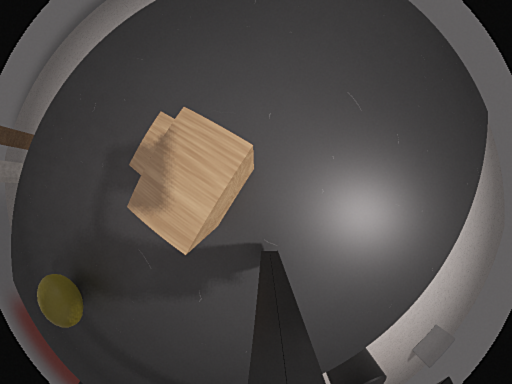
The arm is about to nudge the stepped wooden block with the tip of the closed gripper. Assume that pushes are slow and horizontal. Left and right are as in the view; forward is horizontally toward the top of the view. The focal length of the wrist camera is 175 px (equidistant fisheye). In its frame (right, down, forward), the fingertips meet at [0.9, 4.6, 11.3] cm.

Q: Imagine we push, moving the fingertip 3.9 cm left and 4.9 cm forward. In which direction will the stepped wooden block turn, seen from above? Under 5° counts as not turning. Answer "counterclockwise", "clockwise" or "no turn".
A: no turn
